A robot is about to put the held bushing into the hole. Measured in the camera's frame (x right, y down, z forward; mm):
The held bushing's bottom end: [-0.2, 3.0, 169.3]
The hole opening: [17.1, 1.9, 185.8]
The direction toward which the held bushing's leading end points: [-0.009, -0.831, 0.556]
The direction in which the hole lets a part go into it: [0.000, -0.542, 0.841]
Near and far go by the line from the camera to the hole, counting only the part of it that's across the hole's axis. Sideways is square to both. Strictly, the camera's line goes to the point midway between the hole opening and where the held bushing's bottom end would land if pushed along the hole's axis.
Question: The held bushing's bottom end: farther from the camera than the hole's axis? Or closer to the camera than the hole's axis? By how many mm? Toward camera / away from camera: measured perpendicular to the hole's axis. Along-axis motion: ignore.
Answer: closer, 10 mm
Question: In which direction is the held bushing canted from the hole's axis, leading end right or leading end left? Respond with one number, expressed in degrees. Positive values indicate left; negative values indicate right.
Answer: -1
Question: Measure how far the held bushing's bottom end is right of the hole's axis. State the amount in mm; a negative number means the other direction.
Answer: -17
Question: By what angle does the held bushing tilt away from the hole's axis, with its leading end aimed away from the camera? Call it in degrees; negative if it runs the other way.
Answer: -23
